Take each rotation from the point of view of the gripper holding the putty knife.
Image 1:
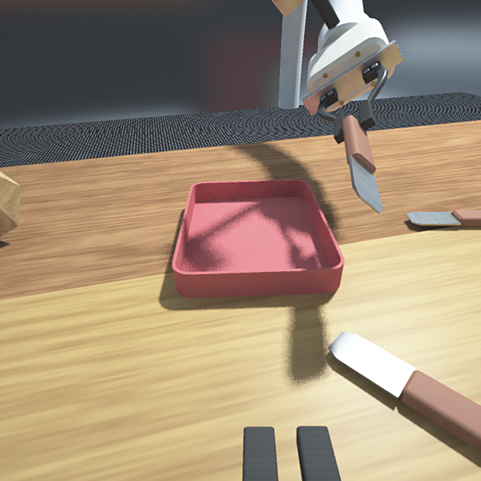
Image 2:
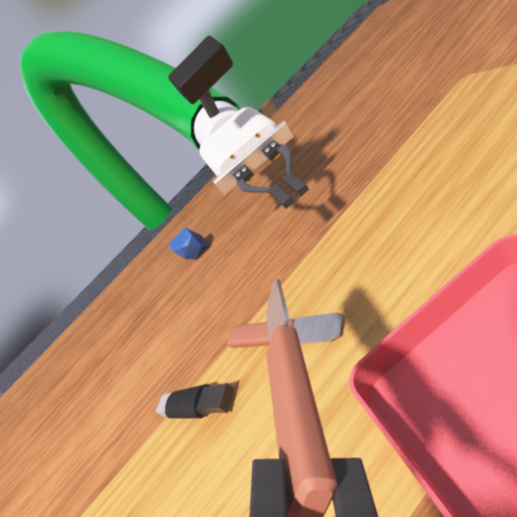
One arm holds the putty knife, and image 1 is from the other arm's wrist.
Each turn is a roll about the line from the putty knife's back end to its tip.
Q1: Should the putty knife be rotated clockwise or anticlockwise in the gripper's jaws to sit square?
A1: Anticlockwise
